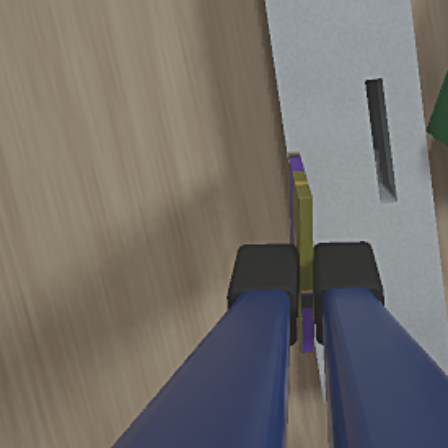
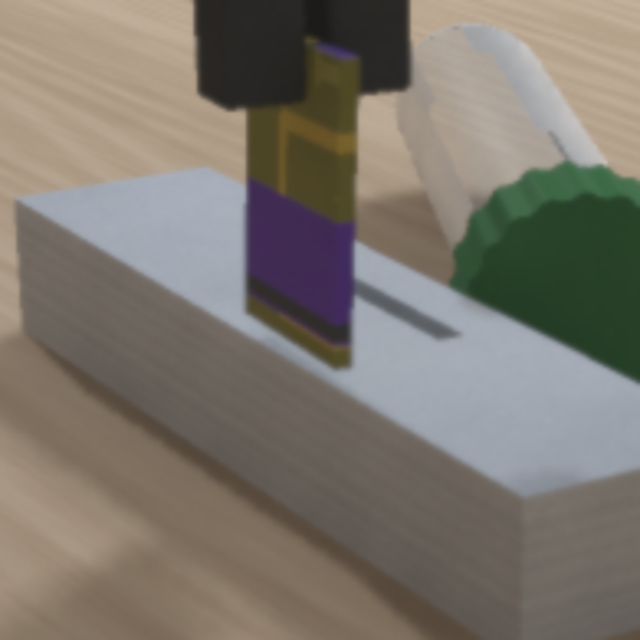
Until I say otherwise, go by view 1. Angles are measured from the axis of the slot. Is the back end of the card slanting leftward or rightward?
It slants rightward.
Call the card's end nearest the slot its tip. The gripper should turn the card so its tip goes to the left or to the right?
So the tip goes to the right.
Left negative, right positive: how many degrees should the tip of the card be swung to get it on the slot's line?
4°
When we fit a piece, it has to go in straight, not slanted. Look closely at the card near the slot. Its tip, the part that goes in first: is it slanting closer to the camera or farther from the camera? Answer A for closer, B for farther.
B
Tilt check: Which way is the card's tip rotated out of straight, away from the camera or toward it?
The tip is rotated 3° away from the camera.
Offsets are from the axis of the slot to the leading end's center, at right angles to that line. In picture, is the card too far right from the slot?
No
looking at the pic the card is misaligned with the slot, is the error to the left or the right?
to the left
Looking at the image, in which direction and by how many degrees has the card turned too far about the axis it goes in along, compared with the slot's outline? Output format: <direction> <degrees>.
clockwise 7
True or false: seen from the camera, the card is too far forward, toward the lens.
False
